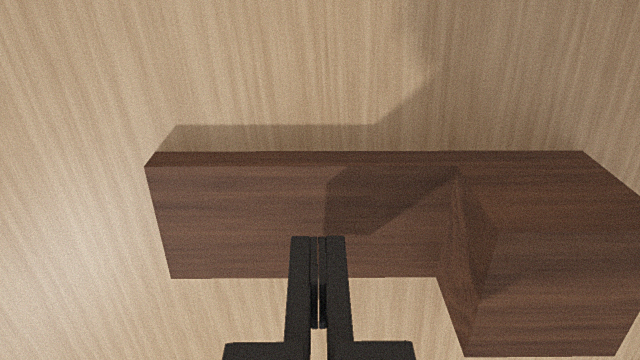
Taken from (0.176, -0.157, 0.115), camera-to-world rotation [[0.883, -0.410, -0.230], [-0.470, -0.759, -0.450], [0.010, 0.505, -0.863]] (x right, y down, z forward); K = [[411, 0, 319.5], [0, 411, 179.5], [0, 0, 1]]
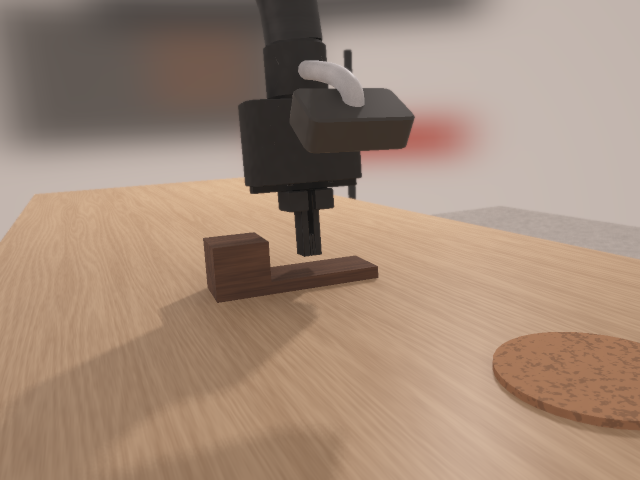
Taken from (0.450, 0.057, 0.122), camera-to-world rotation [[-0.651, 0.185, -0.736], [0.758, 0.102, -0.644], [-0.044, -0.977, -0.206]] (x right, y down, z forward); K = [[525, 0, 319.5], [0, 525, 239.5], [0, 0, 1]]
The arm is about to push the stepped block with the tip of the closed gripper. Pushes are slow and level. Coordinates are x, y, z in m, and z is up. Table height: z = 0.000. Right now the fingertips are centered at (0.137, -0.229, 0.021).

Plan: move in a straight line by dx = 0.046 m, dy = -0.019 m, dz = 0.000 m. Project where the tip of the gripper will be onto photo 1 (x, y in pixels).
(488, 245)

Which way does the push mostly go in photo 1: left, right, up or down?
right

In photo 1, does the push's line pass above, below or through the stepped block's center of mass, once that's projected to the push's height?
Through it

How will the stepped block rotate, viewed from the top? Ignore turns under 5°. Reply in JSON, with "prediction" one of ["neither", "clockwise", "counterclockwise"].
{"prediction": "neither"}
